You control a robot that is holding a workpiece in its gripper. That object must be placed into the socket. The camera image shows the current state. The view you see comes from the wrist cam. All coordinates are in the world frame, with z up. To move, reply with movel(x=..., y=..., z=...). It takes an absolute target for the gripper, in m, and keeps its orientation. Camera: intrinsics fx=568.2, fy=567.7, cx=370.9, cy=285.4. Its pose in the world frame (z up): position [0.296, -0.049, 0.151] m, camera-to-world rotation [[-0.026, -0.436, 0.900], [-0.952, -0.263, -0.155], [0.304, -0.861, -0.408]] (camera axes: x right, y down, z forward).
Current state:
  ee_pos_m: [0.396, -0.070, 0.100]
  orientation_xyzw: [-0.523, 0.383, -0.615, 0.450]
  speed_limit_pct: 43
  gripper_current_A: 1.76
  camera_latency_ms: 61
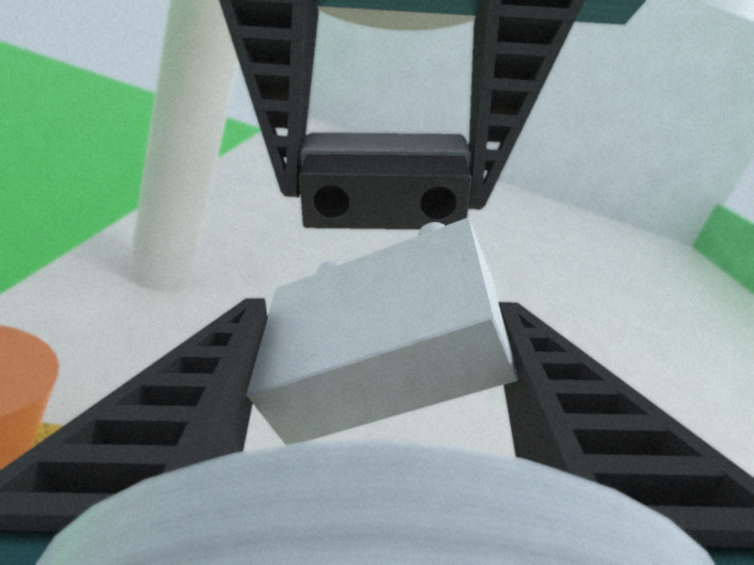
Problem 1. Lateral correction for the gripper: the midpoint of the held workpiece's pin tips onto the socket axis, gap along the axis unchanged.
movel(x=0.395, y=-0.068, z=0.108)
